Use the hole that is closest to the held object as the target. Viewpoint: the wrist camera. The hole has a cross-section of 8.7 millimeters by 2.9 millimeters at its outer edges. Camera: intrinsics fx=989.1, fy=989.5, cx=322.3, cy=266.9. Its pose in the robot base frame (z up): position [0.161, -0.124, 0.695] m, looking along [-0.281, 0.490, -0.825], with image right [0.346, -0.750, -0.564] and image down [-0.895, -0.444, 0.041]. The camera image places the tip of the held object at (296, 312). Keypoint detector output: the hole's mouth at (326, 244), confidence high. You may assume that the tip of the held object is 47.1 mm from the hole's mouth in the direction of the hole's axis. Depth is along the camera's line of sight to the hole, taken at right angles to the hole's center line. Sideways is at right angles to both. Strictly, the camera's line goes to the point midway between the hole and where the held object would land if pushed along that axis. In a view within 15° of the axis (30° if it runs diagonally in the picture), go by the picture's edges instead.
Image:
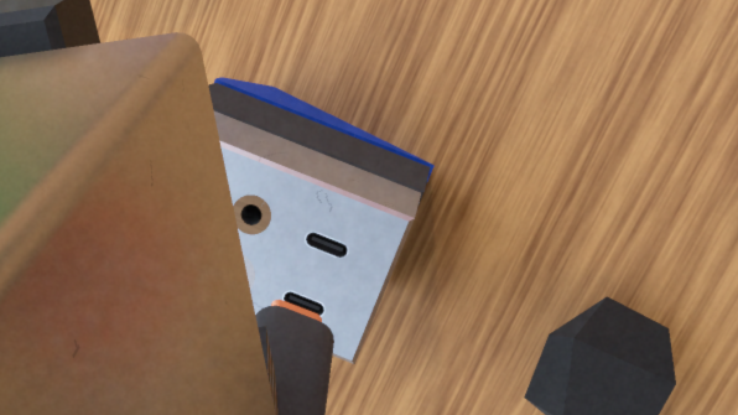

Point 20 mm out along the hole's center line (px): (311, 269)
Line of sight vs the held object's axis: 29 deg
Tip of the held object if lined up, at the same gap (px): (284, 313)
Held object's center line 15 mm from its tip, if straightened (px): (278, 343)
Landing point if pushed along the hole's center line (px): (335, 244)

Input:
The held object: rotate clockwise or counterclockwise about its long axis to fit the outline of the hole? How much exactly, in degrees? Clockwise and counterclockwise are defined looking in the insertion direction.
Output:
Counterclockwise, 3 deg

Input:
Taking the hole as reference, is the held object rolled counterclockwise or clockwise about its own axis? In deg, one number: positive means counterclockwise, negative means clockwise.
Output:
-3

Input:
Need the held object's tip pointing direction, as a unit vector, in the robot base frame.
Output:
[0.15, 0.58, -0.80]

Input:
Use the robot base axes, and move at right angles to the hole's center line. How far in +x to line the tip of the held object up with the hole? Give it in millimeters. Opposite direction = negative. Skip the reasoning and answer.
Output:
-0.8

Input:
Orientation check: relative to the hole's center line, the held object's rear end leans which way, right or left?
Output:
Right

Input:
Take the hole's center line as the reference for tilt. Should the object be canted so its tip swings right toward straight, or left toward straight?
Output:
Right

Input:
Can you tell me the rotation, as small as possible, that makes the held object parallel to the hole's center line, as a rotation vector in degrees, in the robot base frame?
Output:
[-8, 8, 4]

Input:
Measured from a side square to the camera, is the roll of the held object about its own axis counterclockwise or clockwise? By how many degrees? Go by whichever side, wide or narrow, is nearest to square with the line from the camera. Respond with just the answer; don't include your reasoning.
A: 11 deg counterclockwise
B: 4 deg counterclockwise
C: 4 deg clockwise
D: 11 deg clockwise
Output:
D

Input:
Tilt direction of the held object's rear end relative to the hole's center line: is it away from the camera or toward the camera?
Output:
Away

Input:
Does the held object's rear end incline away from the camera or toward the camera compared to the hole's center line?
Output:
Away

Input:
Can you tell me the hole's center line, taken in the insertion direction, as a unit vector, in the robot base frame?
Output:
[0.00, 0.47, -0.88]

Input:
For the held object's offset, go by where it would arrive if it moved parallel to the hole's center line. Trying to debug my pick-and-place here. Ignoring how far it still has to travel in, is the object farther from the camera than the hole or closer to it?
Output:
Closer

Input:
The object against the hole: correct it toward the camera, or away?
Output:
away
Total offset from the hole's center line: 1.9 mm
